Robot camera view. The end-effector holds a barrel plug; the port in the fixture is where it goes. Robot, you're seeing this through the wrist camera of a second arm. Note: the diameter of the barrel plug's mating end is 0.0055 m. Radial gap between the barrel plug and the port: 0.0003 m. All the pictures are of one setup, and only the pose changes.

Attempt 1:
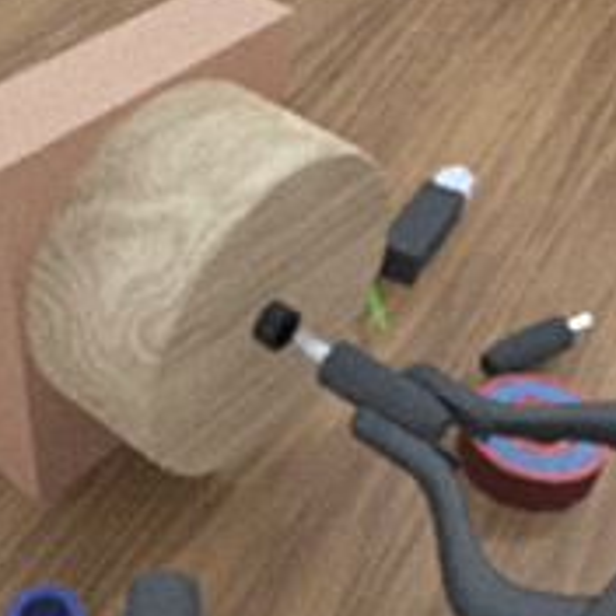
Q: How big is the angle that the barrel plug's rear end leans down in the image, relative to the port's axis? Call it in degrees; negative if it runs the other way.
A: 0
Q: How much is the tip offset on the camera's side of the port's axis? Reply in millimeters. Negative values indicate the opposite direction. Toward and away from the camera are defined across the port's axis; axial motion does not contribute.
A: 0
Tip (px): [295, 338]
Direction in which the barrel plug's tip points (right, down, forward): [-0.72, -0.52, 0.45]

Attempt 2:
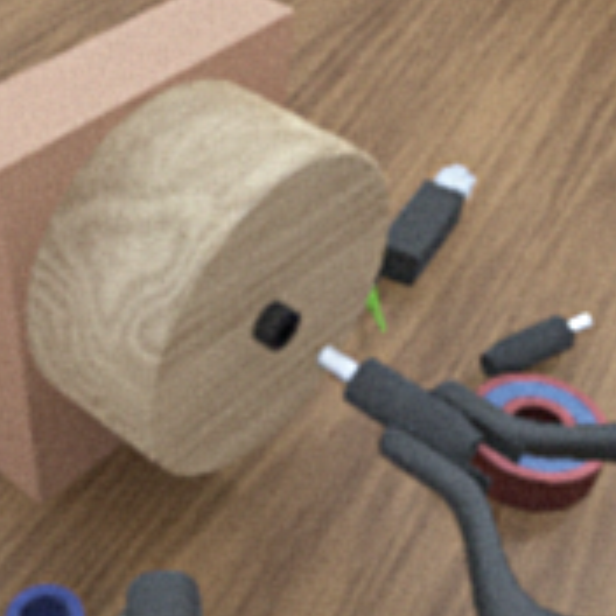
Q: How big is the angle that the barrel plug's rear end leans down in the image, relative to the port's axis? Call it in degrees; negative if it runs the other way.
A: 0
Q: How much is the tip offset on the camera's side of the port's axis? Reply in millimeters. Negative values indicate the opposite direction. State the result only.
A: 0
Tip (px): [321, 355]
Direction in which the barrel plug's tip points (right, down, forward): [-0.72, -0.53, 0.45]

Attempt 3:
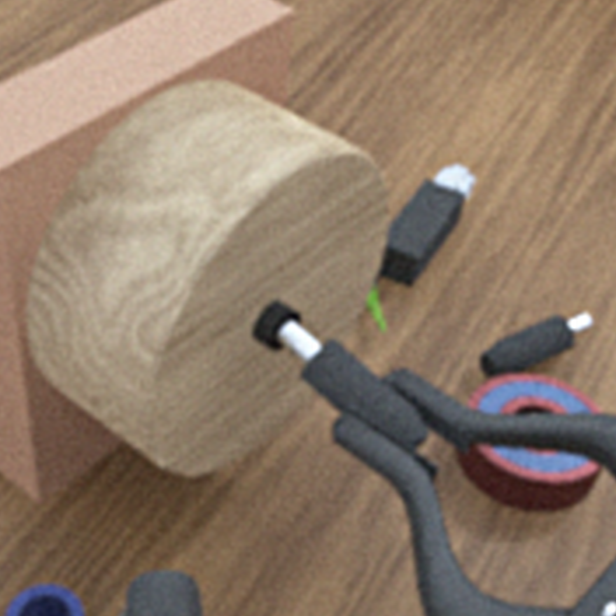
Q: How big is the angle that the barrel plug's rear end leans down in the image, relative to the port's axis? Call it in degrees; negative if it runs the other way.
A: +8
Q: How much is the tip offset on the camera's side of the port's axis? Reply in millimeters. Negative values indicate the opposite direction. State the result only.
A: +3
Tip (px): [283, 328]
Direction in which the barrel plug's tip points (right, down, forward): [-0.69, -0.66, 0.30]

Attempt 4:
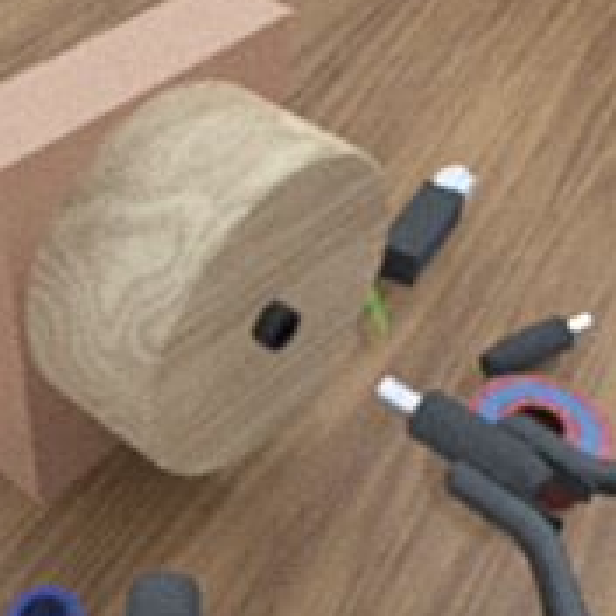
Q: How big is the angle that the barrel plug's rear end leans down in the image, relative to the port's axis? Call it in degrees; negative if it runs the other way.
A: 0
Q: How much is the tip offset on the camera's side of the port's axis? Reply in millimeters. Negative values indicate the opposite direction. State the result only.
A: +2
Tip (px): [381, 385]
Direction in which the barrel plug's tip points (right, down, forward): [-0.72, -0.52, 0.45]

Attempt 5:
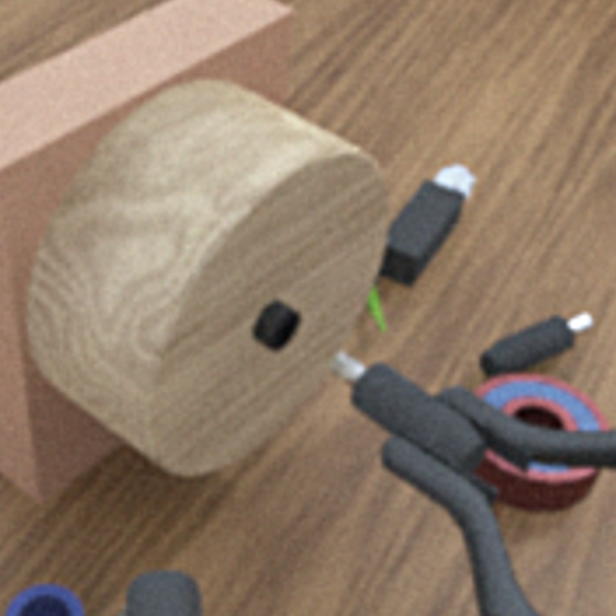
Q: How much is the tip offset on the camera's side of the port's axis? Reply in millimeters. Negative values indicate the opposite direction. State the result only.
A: +1
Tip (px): [336, 361]
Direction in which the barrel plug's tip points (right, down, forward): [-0.60, -0.52, 0.61]

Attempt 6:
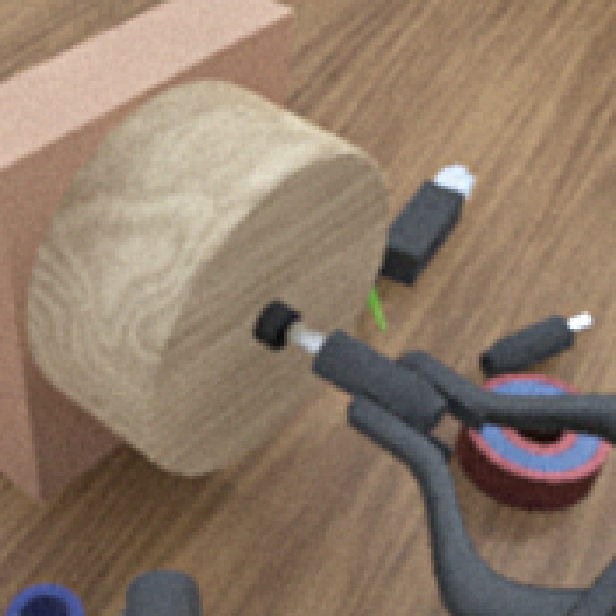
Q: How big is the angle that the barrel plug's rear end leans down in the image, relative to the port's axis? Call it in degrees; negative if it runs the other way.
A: -2
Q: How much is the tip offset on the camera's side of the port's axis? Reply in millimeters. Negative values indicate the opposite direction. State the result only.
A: -1
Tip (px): [289, 329]
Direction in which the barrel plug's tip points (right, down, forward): [-0.75, -0.50, 0.43]

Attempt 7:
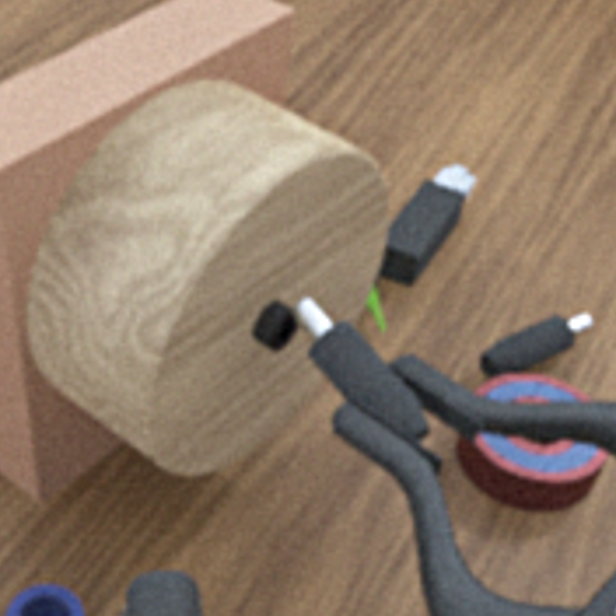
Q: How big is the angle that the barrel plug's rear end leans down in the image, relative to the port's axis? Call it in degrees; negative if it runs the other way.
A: +16
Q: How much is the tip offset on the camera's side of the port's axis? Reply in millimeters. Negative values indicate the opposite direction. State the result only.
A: +8
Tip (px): [300, 305]
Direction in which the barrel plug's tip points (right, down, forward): [-0.55, -0.73, 0.40]

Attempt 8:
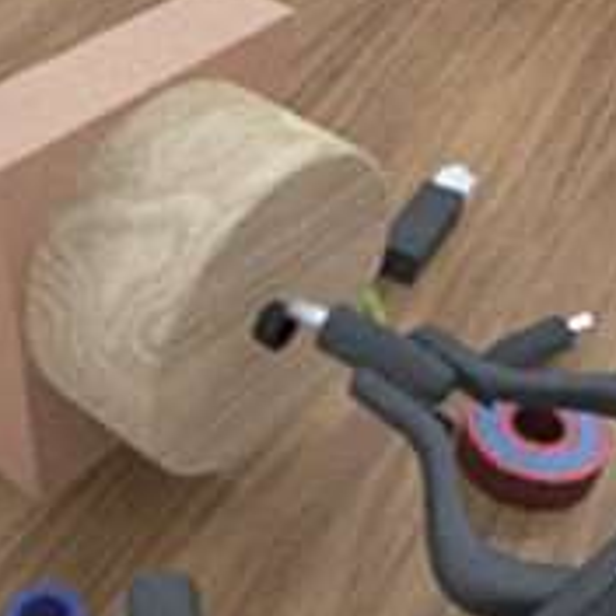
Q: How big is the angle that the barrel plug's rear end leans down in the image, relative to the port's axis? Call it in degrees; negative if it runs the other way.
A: -3
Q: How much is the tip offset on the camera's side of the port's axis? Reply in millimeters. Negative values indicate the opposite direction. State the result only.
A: +7
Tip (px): [291, 304]
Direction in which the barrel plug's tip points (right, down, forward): [-0.76, -0.49, 0.43]
